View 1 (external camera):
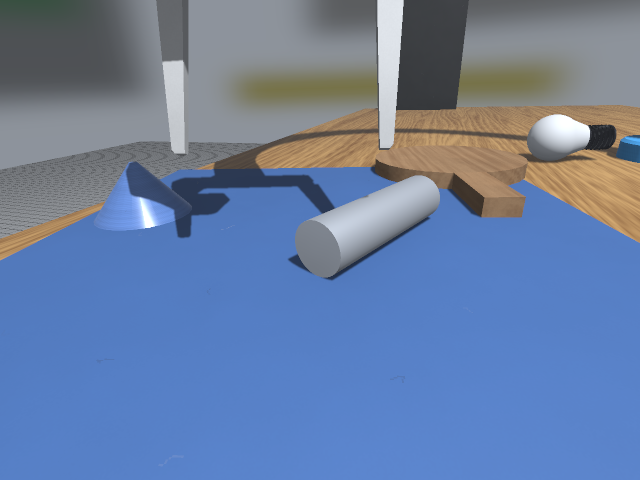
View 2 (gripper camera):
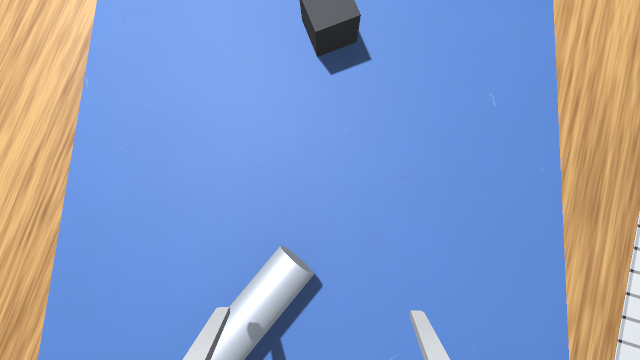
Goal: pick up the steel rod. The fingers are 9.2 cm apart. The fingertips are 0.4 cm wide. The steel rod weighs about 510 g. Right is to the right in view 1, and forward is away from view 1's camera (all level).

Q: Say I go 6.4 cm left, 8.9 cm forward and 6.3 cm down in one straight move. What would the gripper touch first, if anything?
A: The cone
